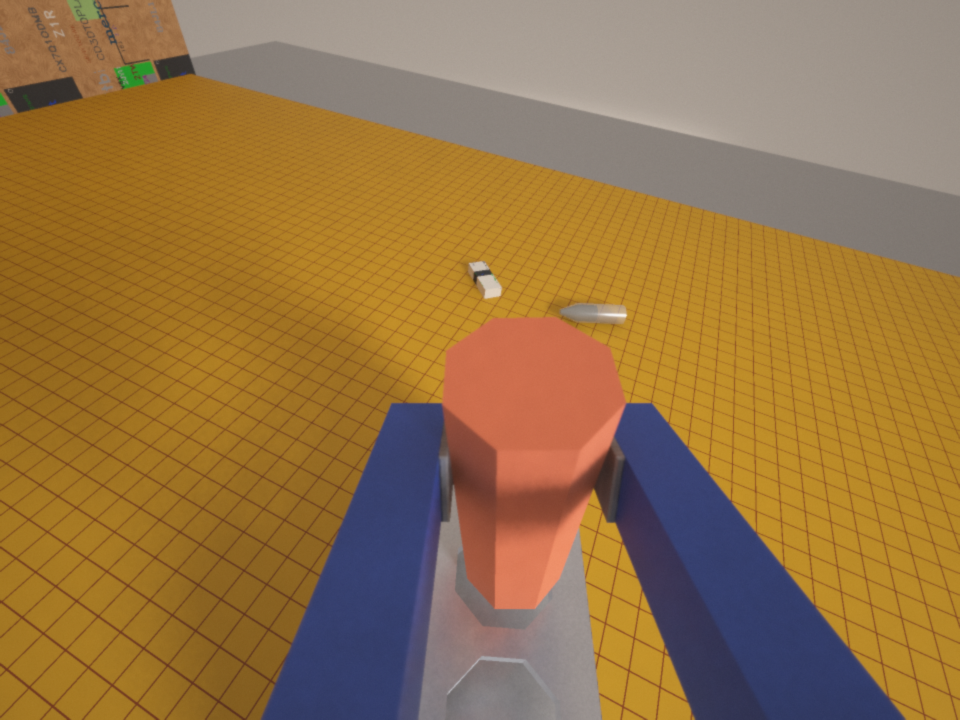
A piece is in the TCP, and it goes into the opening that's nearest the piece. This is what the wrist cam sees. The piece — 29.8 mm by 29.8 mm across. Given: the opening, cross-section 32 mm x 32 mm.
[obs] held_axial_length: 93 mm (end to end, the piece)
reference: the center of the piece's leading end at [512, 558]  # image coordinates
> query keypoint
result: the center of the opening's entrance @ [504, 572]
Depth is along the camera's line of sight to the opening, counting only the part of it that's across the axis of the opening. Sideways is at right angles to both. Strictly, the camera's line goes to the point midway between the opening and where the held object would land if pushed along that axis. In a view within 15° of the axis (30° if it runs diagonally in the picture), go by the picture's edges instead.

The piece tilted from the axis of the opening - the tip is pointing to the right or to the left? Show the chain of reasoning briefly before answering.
Tip at [512, 558]
50 mm back along its center line: [519, 489]
If it were straight, that would be at [542, 488]
The difference has a component of 20.6 px to the left
At about 4.15 px/mm, that's 20.6 / 4.15 = 5.0 mm
Its tail end leans asin(5.0 / 50) = 6° that way, so its tip points to the right
Answer: right
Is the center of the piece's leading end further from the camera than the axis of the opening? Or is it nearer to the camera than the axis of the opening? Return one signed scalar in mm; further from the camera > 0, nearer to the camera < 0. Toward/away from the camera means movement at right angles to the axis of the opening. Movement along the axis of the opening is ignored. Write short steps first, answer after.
Tip at [512, 558], opening at [504, 572]
Gap along the axis ≈ 4.1 mm
Pushed straight in, it lands at [510, 562]
Its miss has a component of 12.0 px further from the camera
Scale that way ≈ 3.0 px/mm
Offset = 12.0 / 3.0 = 4.0 mm
Answer: 4.0
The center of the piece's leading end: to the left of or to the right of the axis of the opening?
right
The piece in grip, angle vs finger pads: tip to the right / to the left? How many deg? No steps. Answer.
right, 1°
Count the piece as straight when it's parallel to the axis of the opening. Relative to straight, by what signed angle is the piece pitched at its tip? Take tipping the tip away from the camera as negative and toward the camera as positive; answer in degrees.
-3°
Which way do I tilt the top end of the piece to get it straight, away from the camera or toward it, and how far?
Away from the camera, 3 degrees
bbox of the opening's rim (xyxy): [455, 524, 552, 628]
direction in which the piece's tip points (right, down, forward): [0.03, 0.68, 0.73]
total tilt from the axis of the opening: 7°
